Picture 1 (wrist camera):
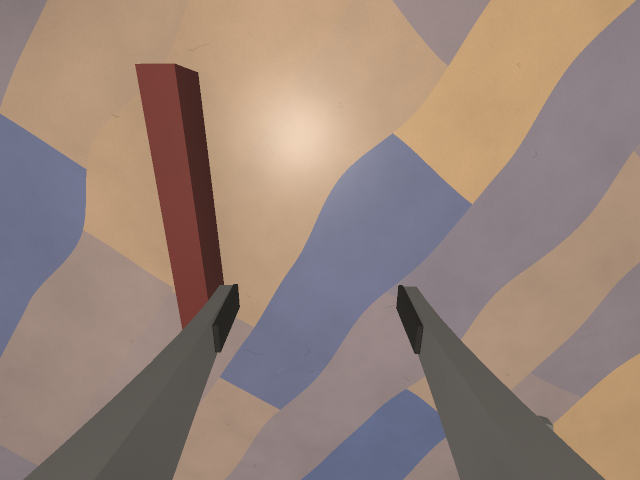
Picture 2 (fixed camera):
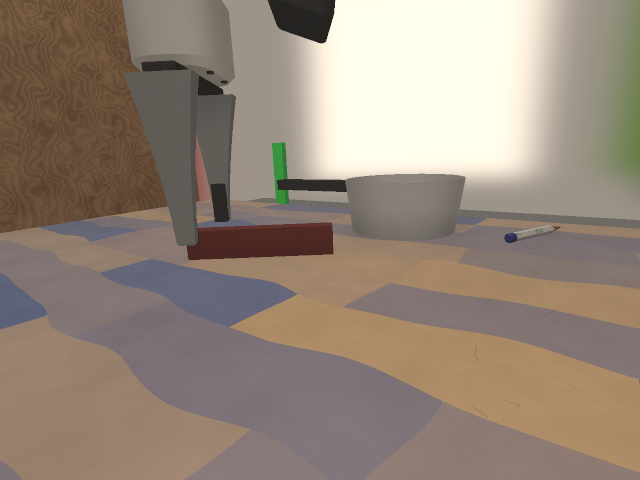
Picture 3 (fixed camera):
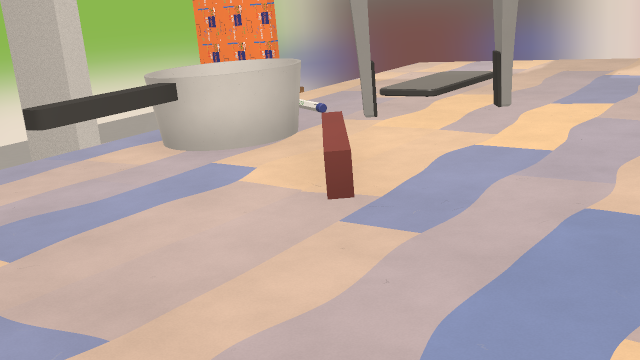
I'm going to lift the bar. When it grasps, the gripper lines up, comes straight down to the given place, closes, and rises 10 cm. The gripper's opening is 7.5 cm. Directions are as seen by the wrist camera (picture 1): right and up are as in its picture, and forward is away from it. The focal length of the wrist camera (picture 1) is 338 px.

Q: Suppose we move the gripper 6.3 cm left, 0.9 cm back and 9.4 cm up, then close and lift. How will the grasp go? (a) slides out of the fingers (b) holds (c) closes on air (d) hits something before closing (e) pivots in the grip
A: b

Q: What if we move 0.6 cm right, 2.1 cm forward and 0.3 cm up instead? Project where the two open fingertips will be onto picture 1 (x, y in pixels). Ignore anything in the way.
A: (259, 283) and (399, 284)

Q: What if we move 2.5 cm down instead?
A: (239, 349) and (396, 350)

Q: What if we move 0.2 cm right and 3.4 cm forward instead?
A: (257, 285) and (387, 286)

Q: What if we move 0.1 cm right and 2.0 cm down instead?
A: (242, 337) and (399, 337)

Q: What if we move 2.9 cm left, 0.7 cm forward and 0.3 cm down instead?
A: (184, 299) and (335, 300)

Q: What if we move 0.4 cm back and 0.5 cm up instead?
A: (236, 285) and (399, 286)

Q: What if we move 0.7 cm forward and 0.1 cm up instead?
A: (242, 291) and (393, 292)
